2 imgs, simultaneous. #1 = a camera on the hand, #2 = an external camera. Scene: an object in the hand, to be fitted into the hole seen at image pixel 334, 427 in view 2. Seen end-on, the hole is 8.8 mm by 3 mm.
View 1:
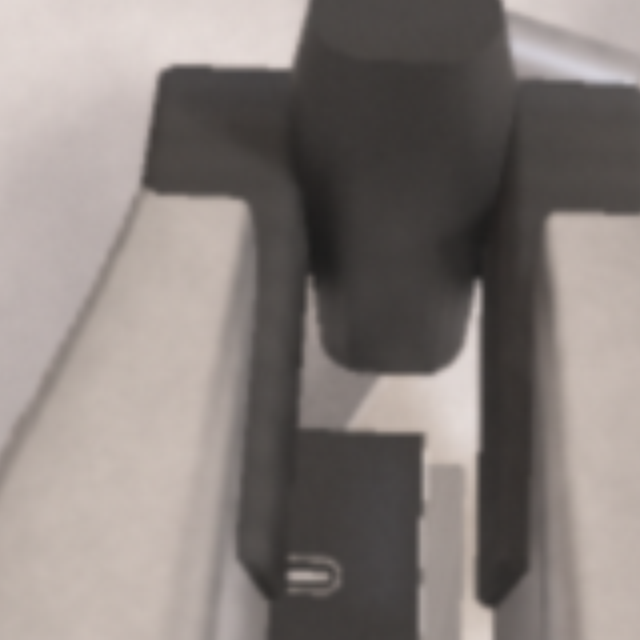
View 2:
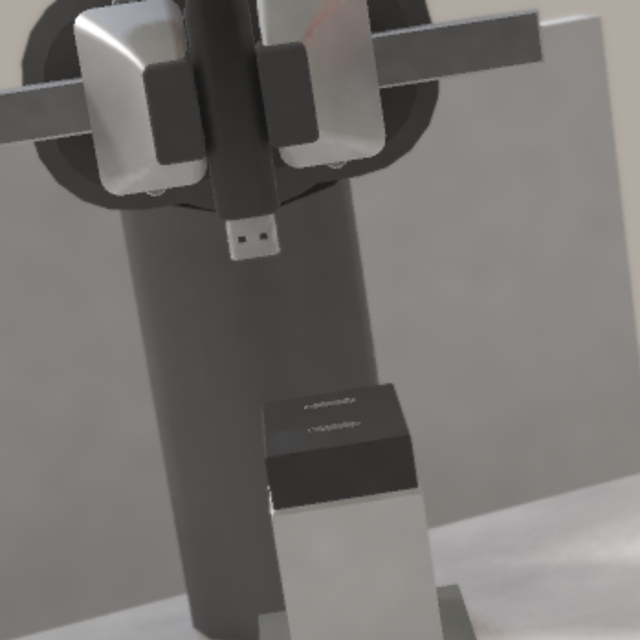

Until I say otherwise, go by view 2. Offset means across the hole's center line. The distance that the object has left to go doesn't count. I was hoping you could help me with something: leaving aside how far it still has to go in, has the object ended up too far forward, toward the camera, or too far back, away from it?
forward
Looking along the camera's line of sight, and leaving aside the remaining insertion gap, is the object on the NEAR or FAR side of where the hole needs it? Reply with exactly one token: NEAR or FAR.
NEAR
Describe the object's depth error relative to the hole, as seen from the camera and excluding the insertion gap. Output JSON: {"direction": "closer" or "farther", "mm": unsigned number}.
{"direction": "closer", "mm": 12.2}
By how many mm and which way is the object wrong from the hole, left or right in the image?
9.0 mm left
